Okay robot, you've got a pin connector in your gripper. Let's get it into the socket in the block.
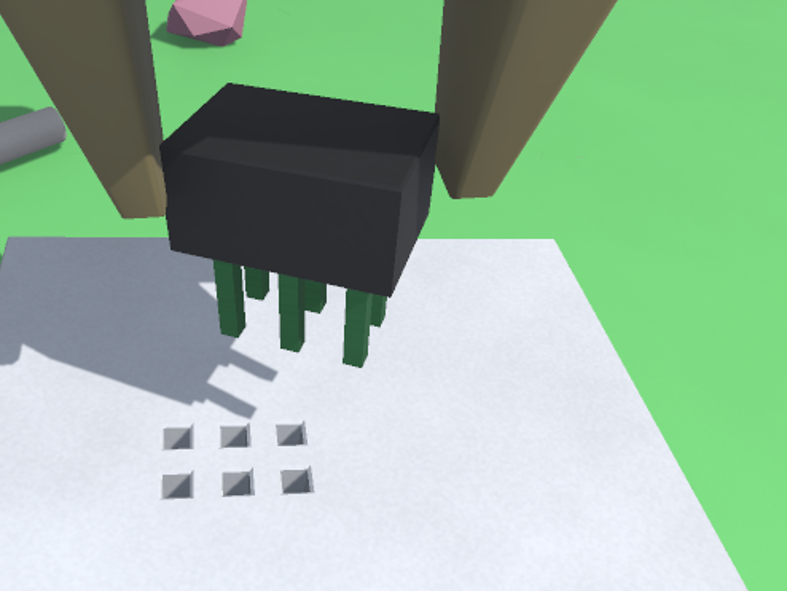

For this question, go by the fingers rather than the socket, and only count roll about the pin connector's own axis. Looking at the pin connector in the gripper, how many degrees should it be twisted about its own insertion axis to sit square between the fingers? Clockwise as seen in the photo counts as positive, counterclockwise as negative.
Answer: -26°

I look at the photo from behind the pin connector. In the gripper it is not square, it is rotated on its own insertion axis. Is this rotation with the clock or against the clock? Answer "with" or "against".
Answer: with

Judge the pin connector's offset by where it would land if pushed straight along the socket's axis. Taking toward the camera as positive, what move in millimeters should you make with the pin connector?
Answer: 8 mm

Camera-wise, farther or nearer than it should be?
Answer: Farther

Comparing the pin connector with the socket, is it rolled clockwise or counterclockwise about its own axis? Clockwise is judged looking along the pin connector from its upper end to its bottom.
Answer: Clockwise

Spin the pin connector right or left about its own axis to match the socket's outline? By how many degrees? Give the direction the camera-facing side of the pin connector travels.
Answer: Right, 26°

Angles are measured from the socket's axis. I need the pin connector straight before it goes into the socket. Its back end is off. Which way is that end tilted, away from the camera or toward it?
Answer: Away from the camera.

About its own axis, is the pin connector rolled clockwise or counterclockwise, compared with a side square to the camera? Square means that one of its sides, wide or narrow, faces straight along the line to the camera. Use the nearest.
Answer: Clockwise

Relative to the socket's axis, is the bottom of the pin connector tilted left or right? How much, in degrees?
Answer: Right, 5°
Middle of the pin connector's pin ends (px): x=304, y=325
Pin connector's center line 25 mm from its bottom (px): x=303, y=138
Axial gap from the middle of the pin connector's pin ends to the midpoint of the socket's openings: 0.019 m
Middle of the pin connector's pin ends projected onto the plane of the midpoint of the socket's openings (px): x=292, y=418
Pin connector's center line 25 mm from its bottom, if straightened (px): x=325, y=146
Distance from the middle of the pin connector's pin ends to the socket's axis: 0.011 m
